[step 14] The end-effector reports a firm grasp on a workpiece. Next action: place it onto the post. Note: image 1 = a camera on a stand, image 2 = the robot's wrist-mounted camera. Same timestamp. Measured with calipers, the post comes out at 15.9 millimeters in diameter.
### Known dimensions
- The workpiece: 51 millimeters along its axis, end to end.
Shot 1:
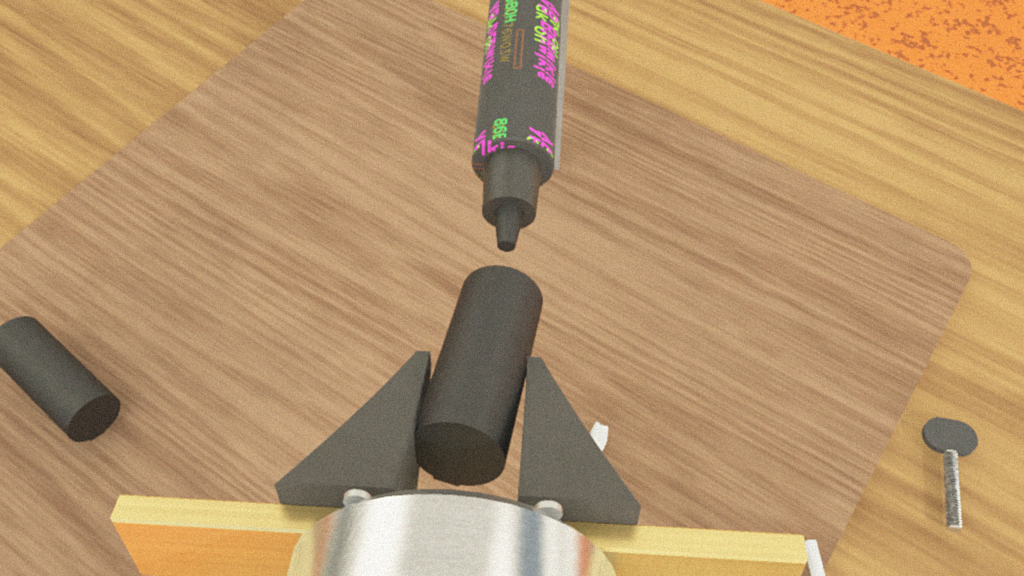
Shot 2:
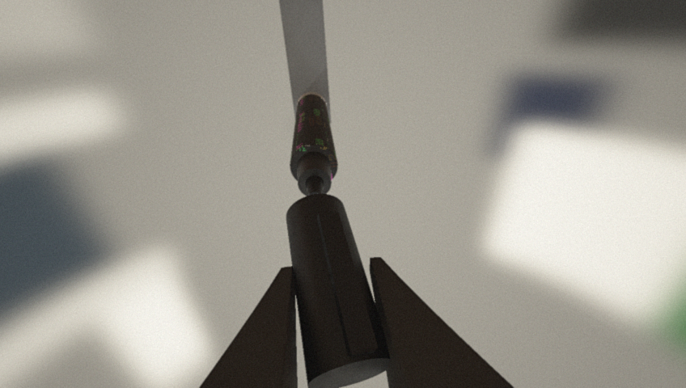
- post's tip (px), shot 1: (506, 246)
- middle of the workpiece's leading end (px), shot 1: (502, 296)
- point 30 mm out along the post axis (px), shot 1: (498, 347)
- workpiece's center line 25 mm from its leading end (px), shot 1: (482, 367)
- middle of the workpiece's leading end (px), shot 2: (315, 214)
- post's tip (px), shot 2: (315, 197)
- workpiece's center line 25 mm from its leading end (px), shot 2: (329, 277)
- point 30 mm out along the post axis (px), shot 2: (317, 248)
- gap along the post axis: 14.2 mm
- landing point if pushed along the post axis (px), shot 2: (314, 193)
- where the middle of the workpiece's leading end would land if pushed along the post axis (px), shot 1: (506, 250)

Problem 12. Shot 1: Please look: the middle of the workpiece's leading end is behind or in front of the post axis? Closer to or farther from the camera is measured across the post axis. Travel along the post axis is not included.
behind

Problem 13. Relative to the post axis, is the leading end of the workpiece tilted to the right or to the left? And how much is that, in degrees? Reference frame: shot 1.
8° right

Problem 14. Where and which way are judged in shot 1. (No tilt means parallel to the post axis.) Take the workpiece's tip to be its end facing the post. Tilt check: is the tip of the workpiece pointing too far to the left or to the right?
right

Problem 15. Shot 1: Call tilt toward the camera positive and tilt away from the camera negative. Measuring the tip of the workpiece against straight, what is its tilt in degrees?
-14°

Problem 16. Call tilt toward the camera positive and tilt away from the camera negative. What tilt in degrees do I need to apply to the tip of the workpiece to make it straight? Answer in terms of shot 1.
+14°
